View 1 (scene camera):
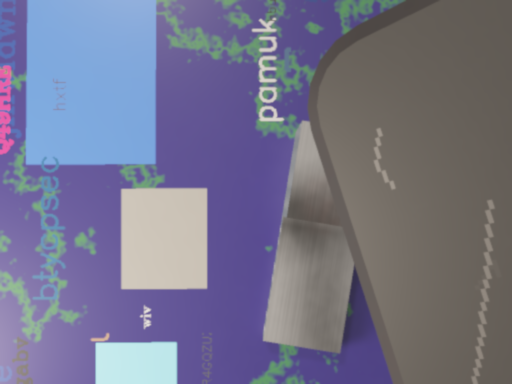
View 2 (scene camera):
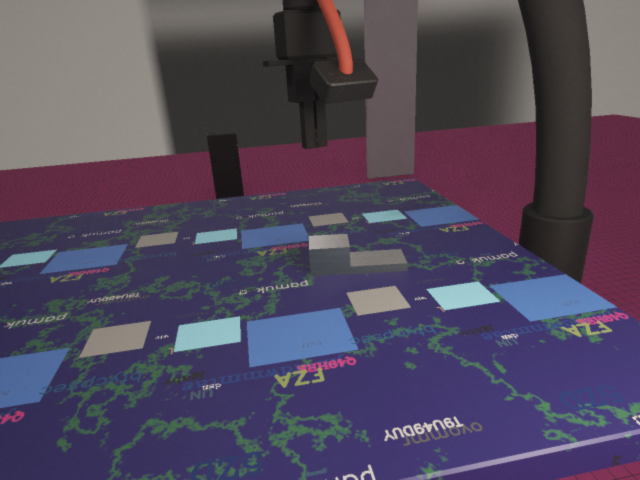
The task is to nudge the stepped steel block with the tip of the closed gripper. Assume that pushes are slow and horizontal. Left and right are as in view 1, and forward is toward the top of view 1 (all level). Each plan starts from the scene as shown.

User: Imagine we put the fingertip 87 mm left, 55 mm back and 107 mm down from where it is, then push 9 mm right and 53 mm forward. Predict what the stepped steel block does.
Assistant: It slides along with almost no turn.

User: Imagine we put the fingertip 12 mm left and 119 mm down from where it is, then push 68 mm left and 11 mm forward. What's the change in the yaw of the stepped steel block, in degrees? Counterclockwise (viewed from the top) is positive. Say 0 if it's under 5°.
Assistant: 31

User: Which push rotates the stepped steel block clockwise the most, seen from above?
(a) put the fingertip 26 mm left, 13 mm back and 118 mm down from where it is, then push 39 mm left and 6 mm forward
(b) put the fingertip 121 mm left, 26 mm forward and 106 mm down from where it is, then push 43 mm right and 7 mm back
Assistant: (b)

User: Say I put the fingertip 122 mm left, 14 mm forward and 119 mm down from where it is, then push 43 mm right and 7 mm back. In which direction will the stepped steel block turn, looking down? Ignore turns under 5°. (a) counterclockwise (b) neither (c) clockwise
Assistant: c

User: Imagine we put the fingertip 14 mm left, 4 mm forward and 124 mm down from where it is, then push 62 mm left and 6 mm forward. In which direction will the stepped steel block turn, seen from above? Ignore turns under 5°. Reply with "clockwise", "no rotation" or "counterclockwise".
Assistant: counterclockwise

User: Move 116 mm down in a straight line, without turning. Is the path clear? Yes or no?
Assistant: Yes

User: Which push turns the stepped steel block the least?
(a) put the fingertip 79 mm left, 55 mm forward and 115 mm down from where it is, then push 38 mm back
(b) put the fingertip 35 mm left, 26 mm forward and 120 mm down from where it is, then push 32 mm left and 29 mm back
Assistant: (a)

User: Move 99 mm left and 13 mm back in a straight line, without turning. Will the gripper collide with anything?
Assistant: No

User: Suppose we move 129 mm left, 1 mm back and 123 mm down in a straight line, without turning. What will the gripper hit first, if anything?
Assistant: The stepped steel block

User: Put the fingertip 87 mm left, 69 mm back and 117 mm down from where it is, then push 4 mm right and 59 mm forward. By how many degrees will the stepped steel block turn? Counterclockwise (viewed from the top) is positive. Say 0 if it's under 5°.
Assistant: 0
